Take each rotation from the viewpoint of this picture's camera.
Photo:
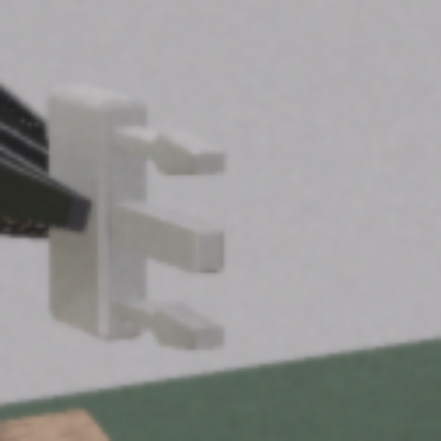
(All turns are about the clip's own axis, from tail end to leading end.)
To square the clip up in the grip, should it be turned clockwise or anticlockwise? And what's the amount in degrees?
15.9 degrees clockwise

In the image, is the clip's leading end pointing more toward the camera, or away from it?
Toward

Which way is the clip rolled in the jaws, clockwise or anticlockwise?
Anticlockwise
